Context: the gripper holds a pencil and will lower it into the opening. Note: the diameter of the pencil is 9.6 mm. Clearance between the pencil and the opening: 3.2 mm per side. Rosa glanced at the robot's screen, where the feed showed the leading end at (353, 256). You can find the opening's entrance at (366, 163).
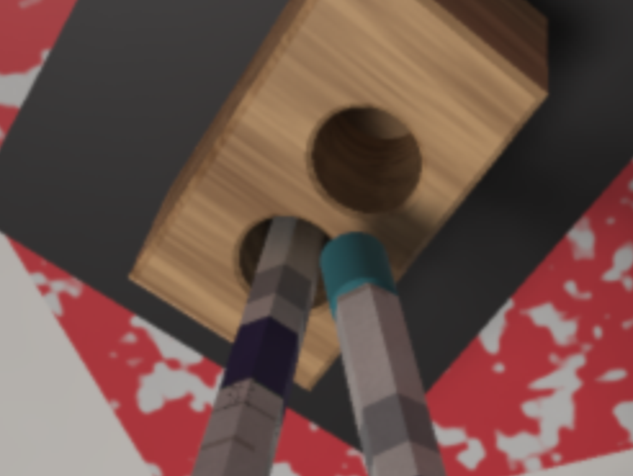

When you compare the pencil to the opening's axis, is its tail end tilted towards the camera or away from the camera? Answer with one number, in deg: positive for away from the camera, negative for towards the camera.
4
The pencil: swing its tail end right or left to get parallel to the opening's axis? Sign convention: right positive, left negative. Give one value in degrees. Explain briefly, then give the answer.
Leading end at (353, 256)
30 mm back along its center line: (386, 393)
If it were straight, that would be at (328, 370)
The difference has a component of 62.0 px right
At about 7.95 px/mm, that's 62.0 / 7.95 = 7.8 mm
Its tail end leans asin(7.8 / 30) = 15° that way, so its leading end points left
Answer: -15
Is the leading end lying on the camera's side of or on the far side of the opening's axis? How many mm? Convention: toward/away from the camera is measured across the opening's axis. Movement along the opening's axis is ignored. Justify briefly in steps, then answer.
Leading end at (353, 256), opening at (366, 163)
Gap along the axis ≈ 11.4 mm
Pushed straight in, it lands at (360, 219)
Its miss has a component of 55.6 px away from the camera
Scale that way ≈ 6.37 px/mm
Offset = 55.6 / 6.37 = 8.7 mm
Answer: 8.7 mm to the far side
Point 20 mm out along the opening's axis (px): (352, 227)
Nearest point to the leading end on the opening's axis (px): (358, 199)
